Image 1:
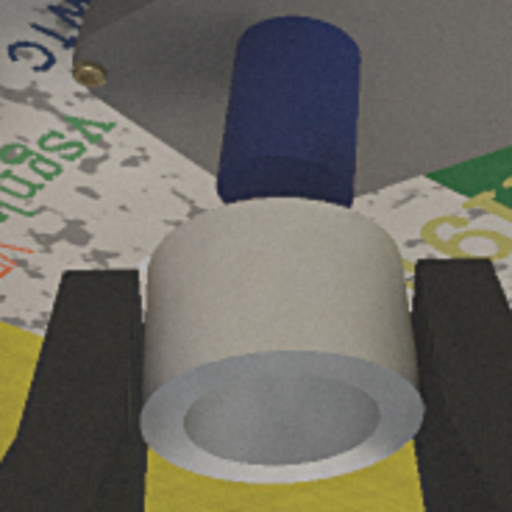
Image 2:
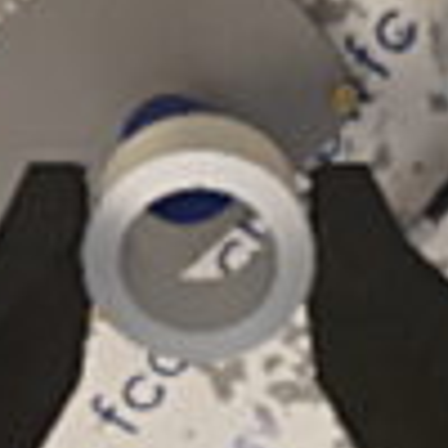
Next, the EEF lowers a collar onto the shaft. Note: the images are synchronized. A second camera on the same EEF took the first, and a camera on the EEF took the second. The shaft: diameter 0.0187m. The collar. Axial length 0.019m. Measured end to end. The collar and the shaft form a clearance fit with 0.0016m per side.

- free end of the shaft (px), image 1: x=284, y=193
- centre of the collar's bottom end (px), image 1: x=274, y=272
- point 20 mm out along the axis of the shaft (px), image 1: x=270, y=337
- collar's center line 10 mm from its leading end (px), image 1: x=278, y=347
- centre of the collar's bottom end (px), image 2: x=198, y=213
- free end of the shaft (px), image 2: x=186, y=170
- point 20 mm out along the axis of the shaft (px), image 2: x=204, y=199
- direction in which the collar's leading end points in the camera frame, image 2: [0.00, -0.26, 0.97]
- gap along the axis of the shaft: 13.4 mm
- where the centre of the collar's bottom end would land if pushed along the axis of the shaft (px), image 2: x=187, y=193
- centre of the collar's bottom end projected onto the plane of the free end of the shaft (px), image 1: x=284, y=178
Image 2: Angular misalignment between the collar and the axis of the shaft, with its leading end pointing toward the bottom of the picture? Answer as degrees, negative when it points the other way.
-6
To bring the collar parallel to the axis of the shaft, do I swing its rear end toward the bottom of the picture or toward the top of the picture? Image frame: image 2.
up
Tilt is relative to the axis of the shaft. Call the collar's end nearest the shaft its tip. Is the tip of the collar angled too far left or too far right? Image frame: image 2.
Too far right
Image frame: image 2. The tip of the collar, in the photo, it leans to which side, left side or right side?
right
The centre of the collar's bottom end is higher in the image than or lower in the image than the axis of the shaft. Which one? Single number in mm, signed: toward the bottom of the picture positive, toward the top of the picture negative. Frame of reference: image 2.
+3.8
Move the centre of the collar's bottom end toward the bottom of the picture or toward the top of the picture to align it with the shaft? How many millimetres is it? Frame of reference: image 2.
3.8 mm up
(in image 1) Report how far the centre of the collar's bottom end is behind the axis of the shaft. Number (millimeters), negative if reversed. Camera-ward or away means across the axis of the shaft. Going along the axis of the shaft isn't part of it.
-3.8
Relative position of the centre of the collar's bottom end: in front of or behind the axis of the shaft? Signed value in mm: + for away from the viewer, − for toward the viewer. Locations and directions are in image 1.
-3.8
